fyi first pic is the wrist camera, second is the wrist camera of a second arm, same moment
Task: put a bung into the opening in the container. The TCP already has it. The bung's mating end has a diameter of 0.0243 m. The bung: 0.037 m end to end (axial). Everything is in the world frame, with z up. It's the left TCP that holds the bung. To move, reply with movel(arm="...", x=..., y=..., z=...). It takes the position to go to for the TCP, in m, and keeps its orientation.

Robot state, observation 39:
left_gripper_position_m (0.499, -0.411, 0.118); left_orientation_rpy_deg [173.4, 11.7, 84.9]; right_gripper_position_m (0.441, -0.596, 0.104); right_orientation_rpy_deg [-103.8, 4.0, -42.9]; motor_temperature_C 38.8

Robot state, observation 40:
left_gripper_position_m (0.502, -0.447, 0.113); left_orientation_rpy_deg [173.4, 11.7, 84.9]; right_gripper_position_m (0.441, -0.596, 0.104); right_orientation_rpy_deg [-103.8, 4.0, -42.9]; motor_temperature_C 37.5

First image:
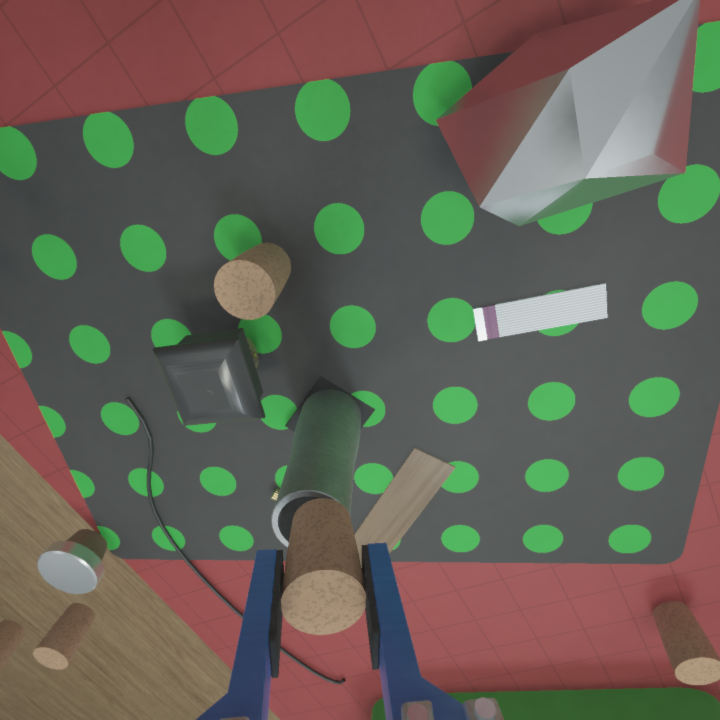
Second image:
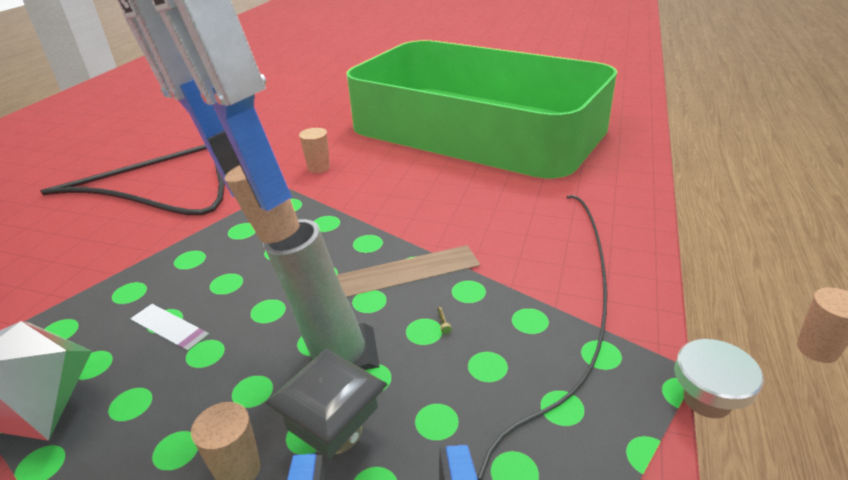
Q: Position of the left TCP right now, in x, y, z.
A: (0.502, -0.447, 0.113)
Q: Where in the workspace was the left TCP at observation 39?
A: (0.499, -0.411, 0.118)
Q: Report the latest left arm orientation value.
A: [173.4, 11.7, 84.9]
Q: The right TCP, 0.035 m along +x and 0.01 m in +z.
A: movel(arm="right", x=0.476, y=-0.596, z=0.114)
